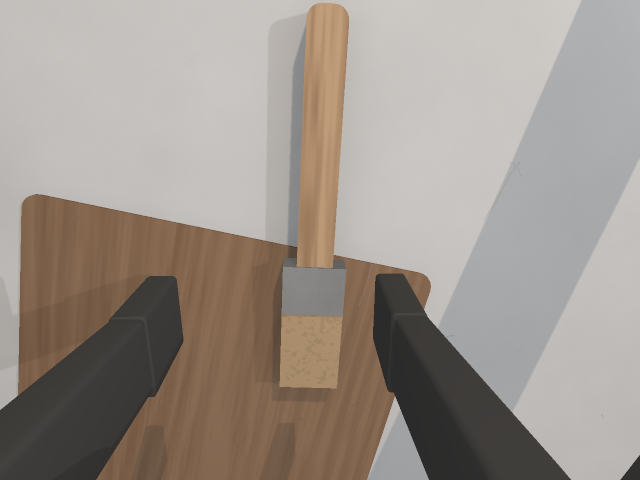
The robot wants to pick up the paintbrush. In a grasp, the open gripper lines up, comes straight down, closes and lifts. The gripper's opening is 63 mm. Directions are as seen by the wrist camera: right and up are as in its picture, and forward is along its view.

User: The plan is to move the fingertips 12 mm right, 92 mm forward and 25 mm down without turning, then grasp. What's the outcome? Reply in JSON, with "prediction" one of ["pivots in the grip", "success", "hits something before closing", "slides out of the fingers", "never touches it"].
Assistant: {"prediction": "success"}

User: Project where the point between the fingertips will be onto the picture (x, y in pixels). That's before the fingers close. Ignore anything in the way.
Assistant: (317, 326)

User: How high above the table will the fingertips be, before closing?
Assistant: 4 mm
